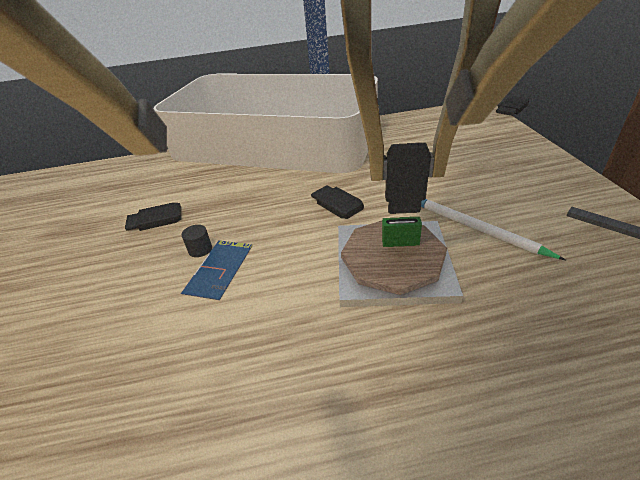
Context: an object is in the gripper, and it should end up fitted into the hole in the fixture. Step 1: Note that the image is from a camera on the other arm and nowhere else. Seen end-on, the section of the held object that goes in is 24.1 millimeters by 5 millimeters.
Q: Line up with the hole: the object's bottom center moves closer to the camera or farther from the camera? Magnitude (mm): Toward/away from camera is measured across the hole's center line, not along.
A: 5.8 mm farther
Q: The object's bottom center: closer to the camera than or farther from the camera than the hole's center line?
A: Closer
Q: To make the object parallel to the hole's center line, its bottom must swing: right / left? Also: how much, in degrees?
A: 0°
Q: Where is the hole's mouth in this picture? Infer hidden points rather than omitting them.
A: (401, 221)
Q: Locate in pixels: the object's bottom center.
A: (404, 211)
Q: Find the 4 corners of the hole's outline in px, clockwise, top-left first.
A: (385, 219), (417, 218), (418, 222), (386, 224)
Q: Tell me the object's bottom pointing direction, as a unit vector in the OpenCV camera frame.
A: [0.08, 0.76, 0.64]
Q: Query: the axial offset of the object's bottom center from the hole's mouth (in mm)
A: 13.5
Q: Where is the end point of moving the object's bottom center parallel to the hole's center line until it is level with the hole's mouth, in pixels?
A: (403, 225)
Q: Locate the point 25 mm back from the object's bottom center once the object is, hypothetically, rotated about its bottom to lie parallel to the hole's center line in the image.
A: (406, 182)
